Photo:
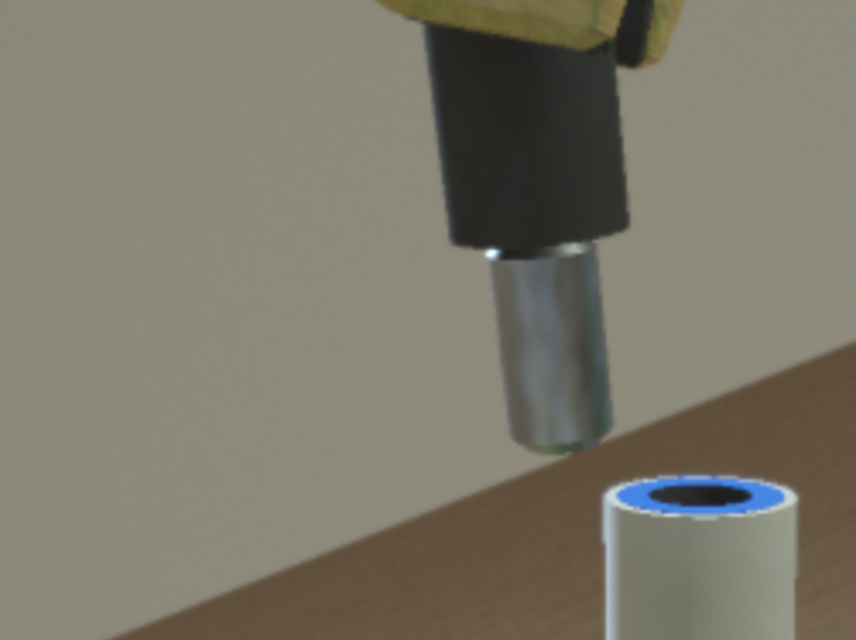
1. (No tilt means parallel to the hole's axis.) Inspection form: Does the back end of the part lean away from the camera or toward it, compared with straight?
The back end leans 6° toward the camera.

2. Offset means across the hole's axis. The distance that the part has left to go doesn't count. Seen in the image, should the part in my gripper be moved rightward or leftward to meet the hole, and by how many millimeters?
Rightward, 8 mm

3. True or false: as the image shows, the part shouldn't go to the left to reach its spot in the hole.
True

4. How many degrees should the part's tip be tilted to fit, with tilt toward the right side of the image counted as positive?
-5°

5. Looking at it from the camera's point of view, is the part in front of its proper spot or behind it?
front

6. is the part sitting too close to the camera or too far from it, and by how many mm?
too close to the camera, 9 mm
